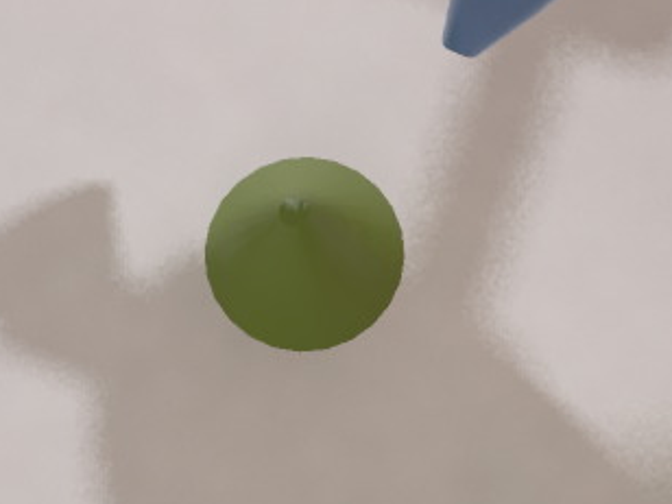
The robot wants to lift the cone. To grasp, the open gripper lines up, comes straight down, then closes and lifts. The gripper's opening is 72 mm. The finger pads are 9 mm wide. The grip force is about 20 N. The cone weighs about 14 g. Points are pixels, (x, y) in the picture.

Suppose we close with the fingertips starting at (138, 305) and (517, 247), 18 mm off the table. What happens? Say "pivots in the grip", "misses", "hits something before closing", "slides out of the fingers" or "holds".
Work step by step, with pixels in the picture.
Way in: clear.
The fingers overlap it by 8 mm from their tips.
They meet a corner or a slope.
That's too steep for friction to hold.
Answer: slides out of the fingers
